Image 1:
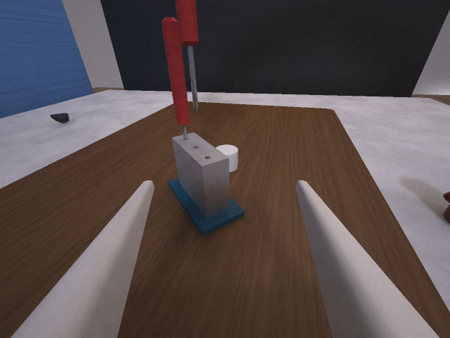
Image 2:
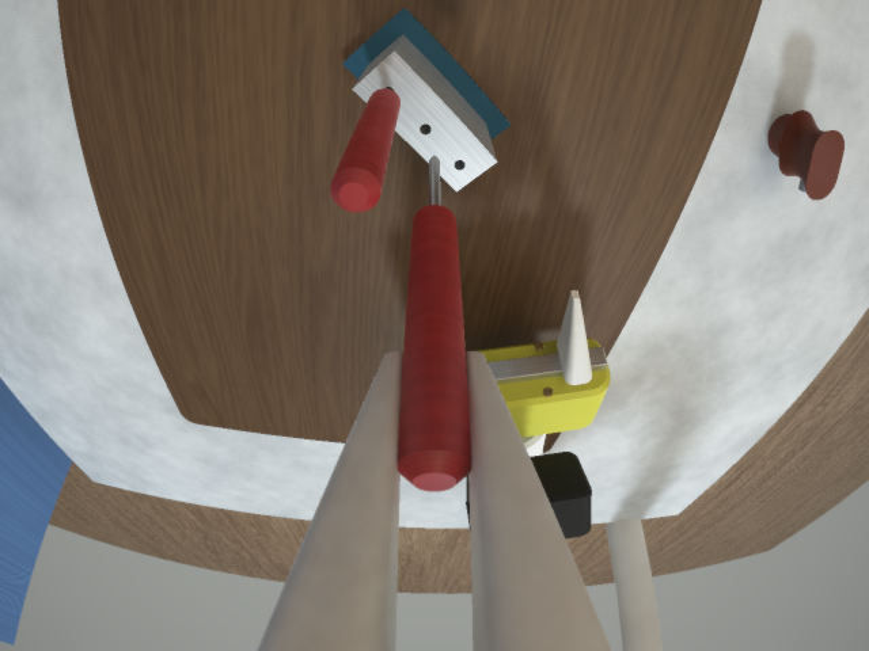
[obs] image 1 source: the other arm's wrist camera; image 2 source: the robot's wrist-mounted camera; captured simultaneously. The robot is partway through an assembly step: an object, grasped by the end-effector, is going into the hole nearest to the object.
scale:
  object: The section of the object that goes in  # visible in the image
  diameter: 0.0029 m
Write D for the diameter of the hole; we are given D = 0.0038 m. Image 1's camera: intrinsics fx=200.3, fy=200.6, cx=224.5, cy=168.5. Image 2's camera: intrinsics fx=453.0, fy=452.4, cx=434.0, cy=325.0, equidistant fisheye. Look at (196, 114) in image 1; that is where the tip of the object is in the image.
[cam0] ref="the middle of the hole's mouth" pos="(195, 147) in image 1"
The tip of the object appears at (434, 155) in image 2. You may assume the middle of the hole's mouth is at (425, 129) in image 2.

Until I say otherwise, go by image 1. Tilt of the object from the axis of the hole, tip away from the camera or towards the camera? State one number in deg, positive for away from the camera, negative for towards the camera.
0
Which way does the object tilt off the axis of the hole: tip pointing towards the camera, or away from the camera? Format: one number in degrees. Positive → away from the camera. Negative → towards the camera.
0
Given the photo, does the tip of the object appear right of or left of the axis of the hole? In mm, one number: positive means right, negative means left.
2.8
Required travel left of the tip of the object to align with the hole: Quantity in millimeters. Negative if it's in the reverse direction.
2.8
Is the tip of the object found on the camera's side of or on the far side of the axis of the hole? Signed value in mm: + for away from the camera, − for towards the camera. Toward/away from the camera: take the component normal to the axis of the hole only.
-1.0
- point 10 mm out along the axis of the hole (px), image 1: (194, 133)
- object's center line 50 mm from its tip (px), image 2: (434, 256)
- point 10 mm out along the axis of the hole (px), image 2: (424, 140)
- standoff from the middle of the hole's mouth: 22.4 mm
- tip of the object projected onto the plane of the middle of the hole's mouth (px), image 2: (434, 129)
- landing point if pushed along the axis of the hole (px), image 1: (199, 147)
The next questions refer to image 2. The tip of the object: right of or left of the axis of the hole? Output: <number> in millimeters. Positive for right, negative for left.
2.9
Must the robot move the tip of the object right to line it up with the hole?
no
